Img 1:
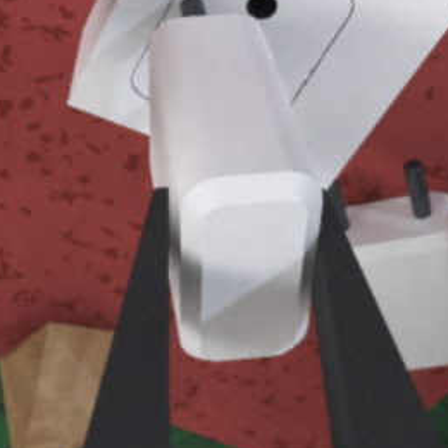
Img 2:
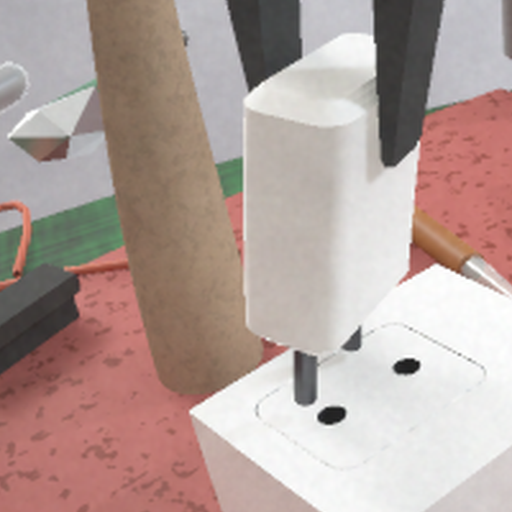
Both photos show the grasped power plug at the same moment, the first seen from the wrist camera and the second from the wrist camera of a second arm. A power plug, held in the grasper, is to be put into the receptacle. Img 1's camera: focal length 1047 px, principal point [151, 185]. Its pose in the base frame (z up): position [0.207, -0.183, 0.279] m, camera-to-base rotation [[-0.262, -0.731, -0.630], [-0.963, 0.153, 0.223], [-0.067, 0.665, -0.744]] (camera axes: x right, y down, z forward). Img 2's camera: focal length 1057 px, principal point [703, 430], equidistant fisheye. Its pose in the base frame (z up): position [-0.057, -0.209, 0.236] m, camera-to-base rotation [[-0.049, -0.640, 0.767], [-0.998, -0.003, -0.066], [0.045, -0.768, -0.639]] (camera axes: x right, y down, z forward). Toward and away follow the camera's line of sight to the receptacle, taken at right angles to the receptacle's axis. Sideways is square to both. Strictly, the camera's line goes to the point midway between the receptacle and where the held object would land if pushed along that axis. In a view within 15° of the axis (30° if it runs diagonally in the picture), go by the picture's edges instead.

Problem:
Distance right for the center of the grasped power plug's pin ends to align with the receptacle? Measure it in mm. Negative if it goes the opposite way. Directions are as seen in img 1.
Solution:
8.8

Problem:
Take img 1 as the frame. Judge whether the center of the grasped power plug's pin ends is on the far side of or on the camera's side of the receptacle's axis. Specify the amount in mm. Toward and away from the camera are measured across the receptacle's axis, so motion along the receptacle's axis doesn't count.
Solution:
0.3 mm to the camera's side

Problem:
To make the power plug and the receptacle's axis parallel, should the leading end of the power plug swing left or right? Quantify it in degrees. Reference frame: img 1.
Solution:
9.9° right

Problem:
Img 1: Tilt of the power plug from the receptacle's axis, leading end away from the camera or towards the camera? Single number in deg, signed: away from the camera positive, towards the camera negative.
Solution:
2.8

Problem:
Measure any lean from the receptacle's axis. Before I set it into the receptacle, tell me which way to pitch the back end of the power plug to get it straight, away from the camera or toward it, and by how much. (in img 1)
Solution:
Away from the camera by 2.8°

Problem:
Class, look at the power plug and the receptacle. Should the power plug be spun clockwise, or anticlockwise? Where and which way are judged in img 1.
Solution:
clockwise

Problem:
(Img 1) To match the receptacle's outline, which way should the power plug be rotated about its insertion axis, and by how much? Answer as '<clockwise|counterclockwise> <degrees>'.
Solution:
clockwise 23.8

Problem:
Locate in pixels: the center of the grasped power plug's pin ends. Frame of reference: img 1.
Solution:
[190, 50]

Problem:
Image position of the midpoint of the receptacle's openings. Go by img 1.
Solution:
[238, 45]

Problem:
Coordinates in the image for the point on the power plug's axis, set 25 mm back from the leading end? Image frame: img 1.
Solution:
[210, 128]

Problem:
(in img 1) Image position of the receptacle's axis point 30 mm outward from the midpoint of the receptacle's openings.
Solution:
[237, 148]

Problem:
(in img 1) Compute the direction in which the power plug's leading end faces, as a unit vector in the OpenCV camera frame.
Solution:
[-0.11, -0.62, 0.77]

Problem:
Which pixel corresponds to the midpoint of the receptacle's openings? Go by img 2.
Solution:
[370, 390]

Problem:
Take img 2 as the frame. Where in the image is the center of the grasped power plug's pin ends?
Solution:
[328, 372]

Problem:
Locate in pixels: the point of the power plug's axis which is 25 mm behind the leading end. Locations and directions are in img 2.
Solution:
[330, 261]

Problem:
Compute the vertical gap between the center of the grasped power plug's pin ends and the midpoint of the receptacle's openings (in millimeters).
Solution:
2.3

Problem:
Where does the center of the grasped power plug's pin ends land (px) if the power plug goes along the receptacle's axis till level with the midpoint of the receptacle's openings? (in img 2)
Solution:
[330, 382]

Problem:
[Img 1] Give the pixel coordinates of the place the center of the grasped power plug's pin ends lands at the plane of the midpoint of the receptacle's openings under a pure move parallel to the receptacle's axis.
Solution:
[191, 43]
